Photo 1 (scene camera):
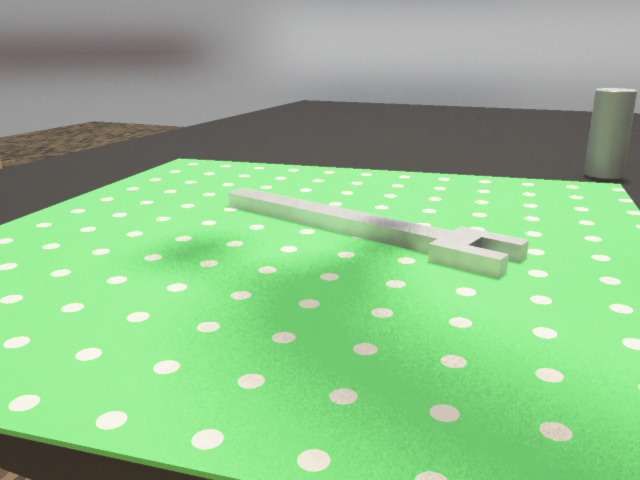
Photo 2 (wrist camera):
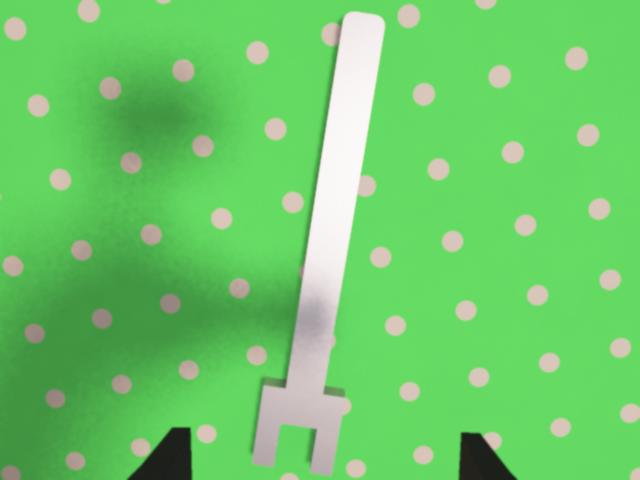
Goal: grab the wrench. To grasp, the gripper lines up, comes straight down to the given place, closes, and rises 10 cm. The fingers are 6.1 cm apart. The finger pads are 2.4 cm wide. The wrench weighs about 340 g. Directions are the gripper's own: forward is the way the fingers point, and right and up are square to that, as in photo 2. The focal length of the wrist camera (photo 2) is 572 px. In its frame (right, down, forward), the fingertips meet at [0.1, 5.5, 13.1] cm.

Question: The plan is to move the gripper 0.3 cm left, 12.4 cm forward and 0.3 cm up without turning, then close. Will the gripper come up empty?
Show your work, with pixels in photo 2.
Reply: Open fingertips: [250, 309] and [388, 311]
Their height above the table: 1.8 cm
Way in: clear.
Between the pads: nothing. They close 0.8 cm short of it.
Answer: Yes

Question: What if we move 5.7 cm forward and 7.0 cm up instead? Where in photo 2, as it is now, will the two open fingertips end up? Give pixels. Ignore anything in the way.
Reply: [230, 163] and [428, 165]

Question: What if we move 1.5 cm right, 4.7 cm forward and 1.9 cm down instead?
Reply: [276, 449] and [470, 452]
